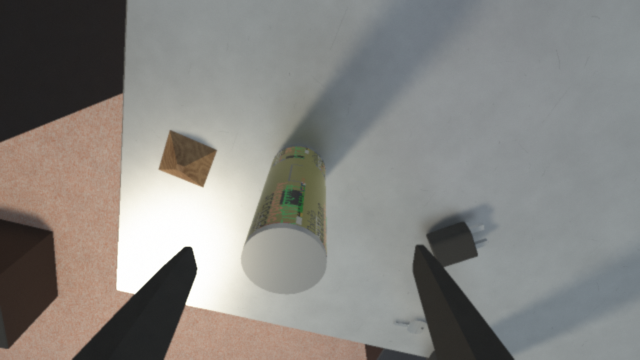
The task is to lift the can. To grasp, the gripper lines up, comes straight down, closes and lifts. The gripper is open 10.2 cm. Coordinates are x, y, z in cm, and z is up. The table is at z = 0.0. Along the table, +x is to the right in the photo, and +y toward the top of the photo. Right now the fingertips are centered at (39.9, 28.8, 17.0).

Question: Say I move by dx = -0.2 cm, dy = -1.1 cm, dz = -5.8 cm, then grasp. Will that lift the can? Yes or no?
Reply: No

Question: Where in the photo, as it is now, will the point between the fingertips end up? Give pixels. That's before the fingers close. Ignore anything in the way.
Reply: (306, 209)
